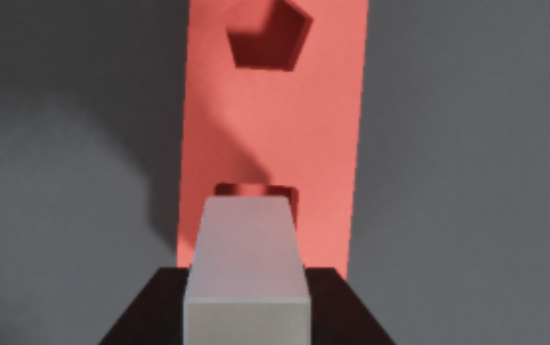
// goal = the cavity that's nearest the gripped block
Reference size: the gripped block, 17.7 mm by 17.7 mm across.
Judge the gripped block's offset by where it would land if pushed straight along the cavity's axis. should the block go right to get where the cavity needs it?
yes
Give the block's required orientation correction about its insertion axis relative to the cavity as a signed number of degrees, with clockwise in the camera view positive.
3°
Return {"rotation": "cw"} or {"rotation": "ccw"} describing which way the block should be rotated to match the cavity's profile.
{"rotation": "cw"}
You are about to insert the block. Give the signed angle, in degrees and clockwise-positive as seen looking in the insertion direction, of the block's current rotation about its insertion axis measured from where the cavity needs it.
-3°
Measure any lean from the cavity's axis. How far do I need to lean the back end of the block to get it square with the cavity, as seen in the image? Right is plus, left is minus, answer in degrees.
3°
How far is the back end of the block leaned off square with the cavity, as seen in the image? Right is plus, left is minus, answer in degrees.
-3°
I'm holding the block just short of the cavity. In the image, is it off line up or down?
down
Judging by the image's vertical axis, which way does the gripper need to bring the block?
Up
